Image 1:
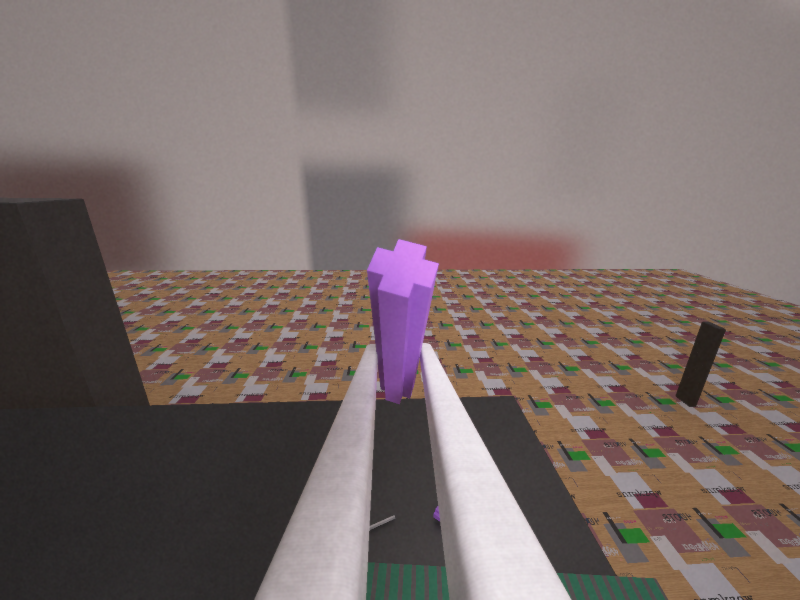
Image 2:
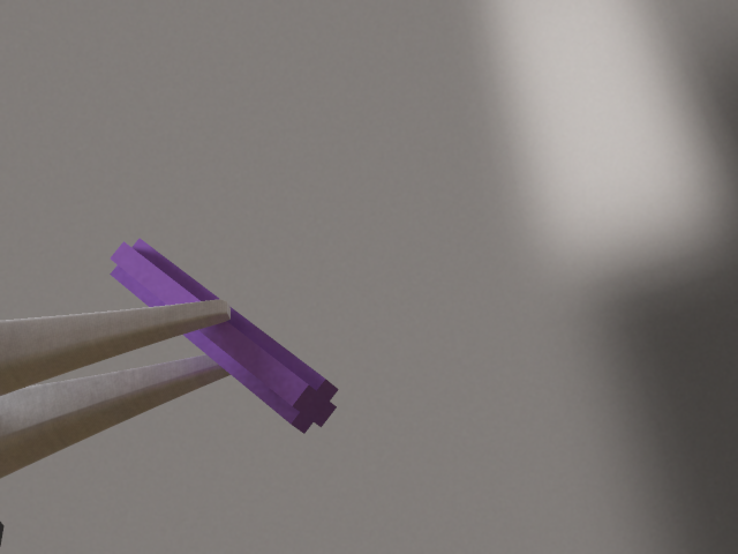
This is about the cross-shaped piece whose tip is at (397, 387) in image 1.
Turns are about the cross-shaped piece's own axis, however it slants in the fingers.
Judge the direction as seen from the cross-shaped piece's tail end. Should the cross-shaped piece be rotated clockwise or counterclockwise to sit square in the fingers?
counterclockwise
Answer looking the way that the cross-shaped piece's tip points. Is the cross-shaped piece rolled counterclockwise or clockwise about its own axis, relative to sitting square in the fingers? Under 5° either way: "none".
clockwise
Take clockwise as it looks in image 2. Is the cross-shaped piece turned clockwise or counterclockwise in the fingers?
counterclockwise
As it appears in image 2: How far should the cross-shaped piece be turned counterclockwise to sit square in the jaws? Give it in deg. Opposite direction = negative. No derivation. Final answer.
-19
